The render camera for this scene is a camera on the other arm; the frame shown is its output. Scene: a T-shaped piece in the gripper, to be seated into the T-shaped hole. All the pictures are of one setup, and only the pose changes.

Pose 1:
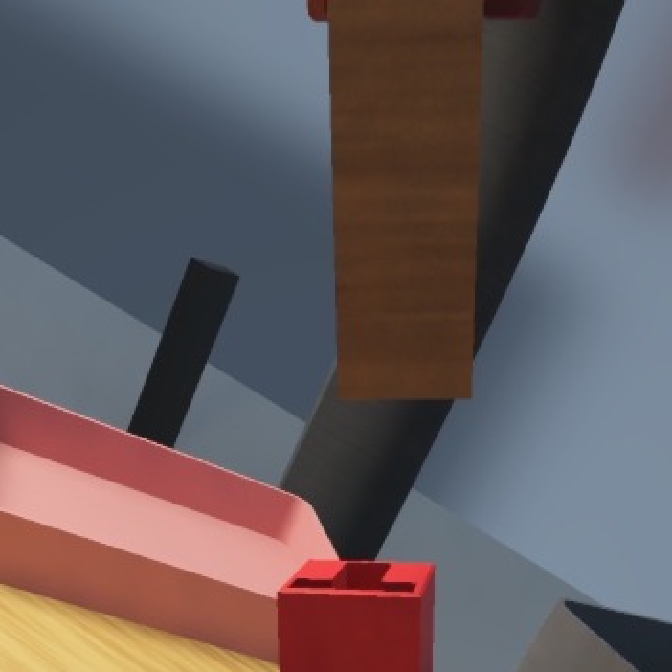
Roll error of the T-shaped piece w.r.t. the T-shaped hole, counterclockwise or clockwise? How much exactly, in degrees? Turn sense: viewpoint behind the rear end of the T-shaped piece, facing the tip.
6° counterclockwise

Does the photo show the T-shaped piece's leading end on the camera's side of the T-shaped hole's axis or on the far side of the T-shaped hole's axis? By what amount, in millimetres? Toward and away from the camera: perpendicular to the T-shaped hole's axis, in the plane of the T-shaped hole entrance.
0 mm

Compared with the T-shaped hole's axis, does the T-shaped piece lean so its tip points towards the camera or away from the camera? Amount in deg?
6° away

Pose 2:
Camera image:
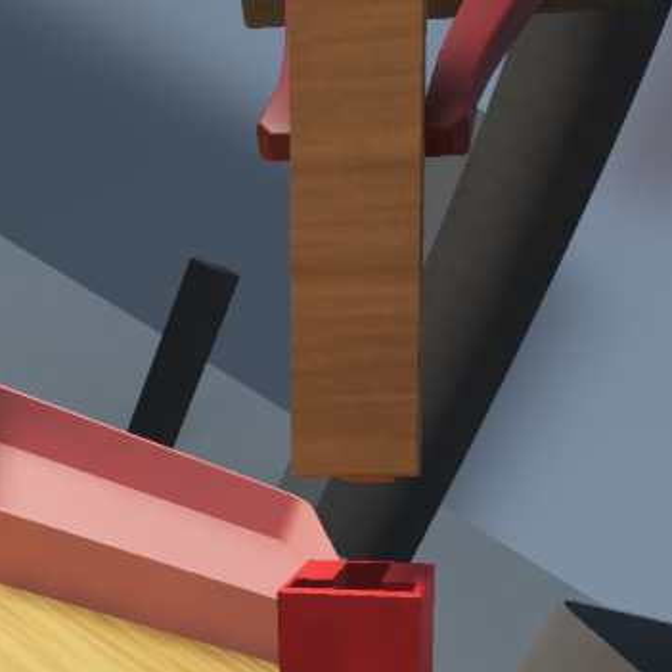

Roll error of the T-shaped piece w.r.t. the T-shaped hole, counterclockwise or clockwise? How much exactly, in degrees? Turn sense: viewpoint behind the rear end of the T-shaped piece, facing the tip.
0°

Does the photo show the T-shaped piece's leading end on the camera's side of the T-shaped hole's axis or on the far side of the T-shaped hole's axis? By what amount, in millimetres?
3 mm to the far side

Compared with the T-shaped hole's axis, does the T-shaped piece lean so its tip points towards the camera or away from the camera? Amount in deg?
11° towards

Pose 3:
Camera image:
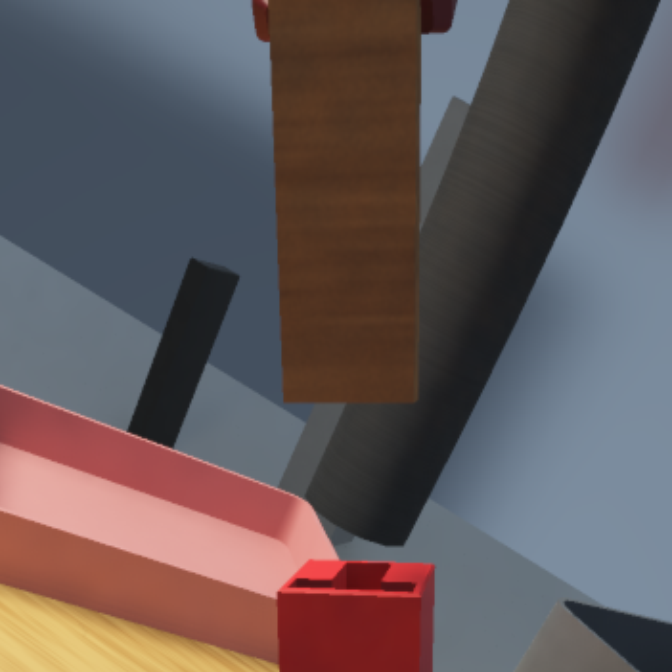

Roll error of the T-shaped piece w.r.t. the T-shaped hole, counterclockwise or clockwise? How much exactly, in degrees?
0°

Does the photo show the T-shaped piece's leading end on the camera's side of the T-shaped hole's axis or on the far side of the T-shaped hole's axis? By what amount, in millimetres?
0 mm

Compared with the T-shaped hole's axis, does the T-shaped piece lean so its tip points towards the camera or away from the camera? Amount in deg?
0°

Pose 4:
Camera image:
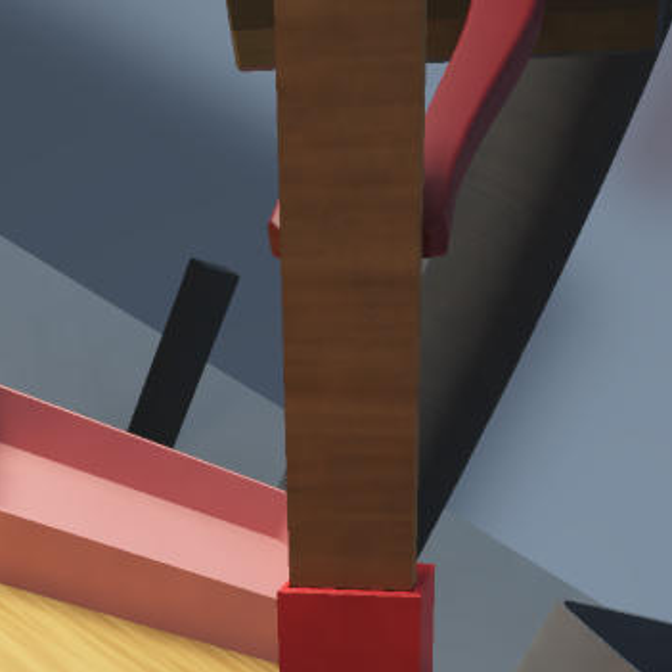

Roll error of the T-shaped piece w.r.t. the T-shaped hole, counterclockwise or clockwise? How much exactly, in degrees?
0°

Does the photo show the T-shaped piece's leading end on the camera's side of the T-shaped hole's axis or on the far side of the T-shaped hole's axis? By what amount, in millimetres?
0 mm

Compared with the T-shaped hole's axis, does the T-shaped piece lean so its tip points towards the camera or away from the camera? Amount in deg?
0°

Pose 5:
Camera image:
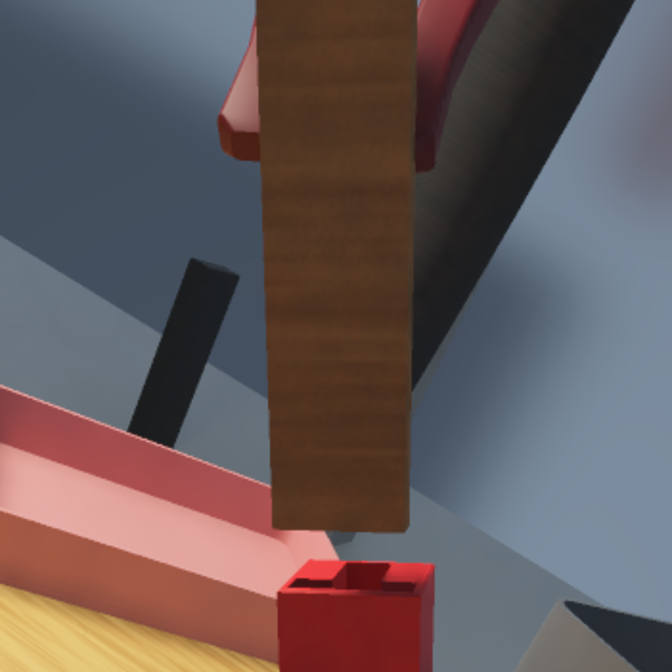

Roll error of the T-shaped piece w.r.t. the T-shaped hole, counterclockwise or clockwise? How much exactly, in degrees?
0°

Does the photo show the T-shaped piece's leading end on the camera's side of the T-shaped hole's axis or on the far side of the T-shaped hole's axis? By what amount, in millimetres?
7 mm to the camera's side

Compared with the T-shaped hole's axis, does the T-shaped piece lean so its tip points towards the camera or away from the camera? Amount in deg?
0°

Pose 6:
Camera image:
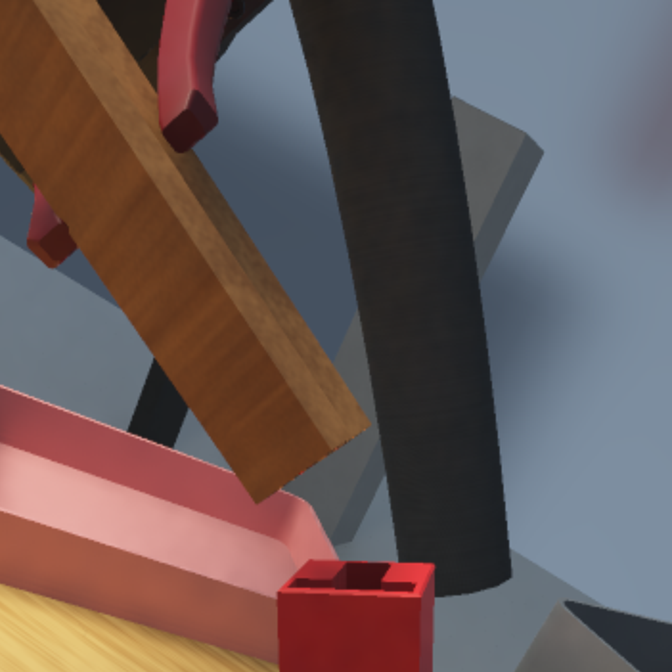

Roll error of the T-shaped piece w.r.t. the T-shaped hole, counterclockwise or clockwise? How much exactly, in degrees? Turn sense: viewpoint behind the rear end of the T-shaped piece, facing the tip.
27° clockwise

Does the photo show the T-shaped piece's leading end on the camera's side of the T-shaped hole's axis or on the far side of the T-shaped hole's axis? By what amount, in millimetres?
3 mm to the far side

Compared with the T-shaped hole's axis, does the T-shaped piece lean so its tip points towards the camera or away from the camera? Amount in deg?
7° towards

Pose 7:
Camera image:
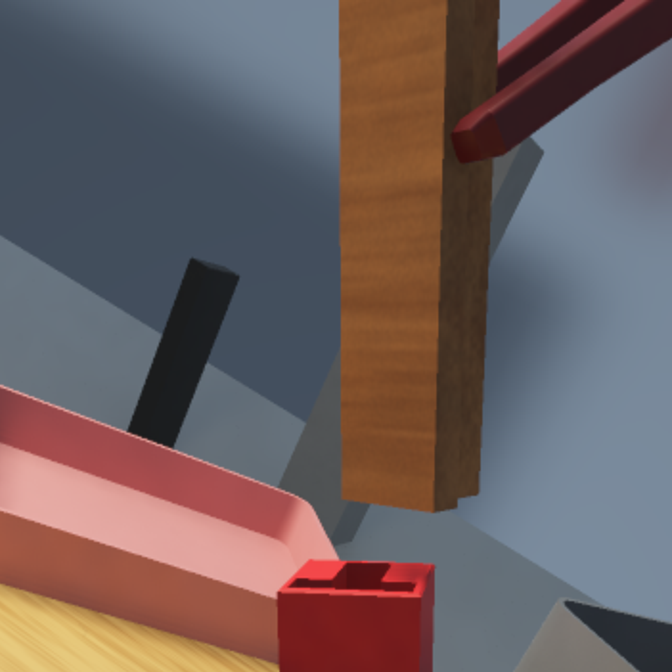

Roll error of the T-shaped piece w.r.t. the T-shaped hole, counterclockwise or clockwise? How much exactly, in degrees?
34° clockwise

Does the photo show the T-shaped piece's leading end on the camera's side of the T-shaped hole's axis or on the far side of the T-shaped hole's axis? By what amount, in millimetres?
4 mm to the far side

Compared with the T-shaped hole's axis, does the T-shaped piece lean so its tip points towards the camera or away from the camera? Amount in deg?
0°

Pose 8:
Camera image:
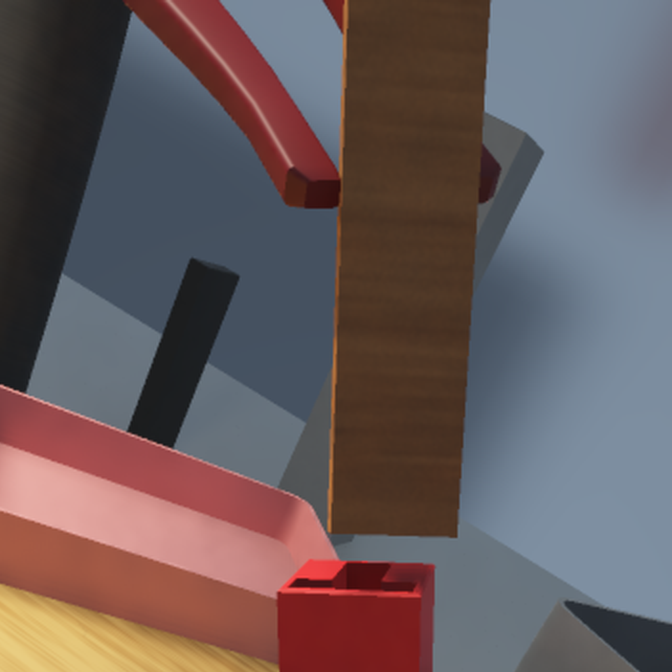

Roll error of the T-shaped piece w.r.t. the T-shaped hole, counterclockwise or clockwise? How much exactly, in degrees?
16° counterclockwise

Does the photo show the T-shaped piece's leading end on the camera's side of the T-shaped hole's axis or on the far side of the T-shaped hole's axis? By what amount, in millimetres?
1 mm to the camera's side

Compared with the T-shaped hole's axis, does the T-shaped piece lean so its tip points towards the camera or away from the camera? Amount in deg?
7° towards
